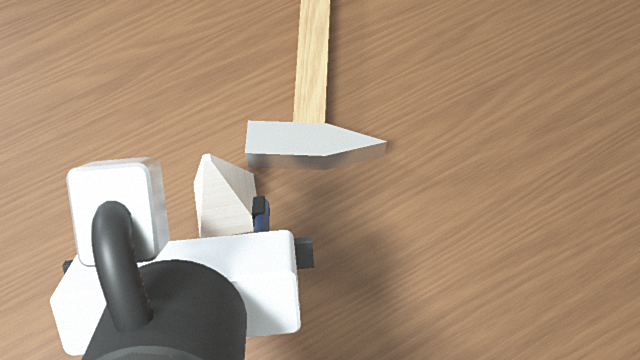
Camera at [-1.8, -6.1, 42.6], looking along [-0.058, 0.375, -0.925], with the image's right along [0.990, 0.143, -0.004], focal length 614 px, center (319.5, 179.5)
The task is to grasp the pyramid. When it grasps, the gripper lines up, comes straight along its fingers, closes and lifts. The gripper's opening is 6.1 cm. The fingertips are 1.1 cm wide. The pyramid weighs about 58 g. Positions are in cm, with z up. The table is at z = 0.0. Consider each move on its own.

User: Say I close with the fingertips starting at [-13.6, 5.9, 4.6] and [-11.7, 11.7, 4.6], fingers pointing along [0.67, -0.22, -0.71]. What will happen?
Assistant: It slips out as the fingers close.

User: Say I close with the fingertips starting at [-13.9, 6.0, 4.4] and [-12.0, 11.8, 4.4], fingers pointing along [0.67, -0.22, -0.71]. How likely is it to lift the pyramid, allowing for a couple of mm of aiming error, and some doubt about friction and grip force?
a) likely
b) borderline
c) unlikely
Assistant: c

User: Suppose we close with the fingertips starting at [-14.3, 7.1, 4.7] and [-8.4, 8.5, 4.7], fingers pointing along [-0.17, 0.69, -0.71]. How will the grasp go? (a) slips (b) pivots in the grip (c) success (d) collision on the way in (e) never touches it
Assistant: c

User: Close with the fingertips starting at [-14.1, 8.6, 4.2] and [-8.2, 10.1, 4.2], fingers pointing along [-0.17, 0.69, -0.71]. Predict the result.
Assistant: It's held firmly, and lifts cleanly.
